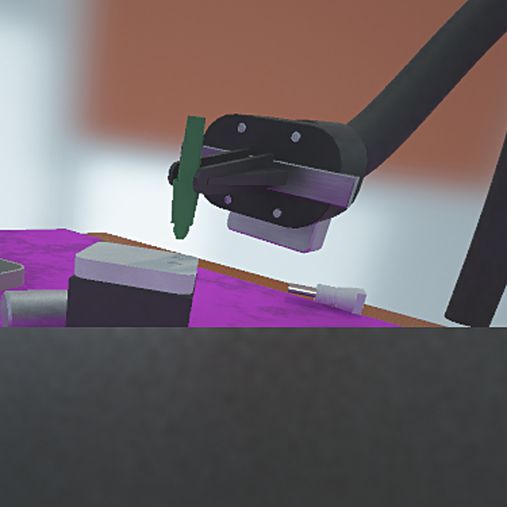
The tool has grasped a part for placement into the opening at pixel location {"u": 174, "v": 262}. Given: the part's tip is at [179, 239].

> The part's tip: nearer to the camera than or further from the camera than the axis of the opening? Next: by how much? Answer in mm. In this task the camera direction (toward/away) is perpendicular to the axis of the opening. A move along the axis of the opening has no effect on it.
Can't tell exactly from this view: probably between 3.0 mm further and 18.0 mm further. I'd look again from closer, or from another side.
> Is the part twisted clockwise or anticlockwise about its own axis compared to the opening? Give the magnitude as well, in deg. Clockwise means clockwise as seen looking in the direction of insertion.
Can't tell exactly from this view: probably between 19.0° clockwise and 20.0° anticlockwise. I'd look again from closer, or from another side.
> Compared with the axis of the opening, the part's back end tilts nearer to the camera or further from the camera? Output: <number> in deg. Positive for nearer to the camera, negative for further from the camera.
8.6
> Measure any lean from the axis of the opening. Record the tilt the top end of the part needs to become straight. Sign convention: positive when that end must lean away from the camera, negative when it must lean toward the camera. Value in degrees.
8.6°
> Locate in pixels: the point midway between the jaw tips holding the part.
[182, 178]
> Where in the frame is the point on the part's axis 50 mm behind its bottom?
[194, 131]
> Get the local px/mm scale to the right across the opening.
2.0
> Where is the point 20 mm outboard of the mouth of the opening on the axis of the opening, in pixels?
[180, 221]
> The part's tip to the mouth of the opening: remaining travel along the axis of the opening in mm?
10.3 mm
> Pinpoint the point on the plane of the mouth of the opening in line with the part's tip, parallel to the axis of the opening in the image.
[176, 259]
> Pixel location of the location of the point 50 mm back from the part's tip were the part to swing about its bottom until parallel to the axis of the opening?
[195, 132]
